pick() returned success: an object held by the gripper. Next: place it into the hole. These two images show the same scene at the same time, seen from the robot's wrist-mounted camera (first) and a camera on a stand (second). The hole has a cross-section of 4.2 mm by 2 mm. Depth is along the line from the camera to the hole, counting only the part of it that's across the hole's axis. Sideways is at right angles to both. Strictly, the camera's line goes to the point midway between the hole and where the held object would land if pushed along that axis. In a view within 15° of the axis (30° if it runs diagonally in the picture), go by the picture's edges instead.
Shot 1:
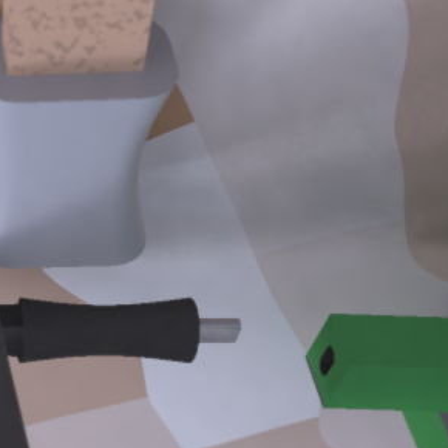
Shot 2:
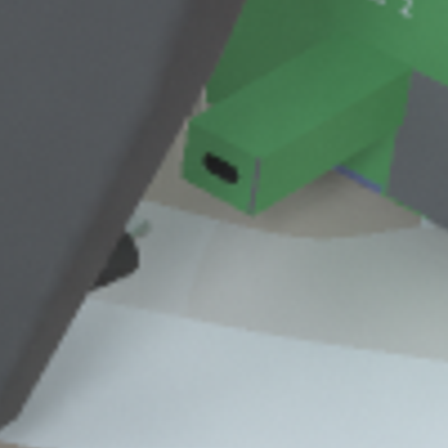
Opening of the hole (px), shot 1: [326, 360]
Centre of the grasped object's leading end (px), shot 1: [236, 330]
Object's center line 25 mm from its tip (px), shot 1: [17, 330]
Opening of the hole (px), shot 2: [220, 168]
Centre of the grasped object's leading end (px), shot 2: [136, 220]
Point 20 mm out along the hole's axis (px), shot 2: [89, 248]
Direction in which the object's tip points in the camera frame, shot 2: [0.65, -0.30, 0.70]
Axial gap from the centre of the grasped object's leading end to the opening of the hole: 10.2 mm
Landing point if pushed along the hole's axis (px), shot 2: [202, 180]
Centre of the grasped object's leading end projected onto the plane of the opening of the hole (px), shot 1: [325, 333]

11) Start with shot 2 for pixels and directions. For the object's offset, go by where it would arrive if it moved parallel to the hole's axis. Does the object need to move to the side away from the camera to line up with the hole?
No

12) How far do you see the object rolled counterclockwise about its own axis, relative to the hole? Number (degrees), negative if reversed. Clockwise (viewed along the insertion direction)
0
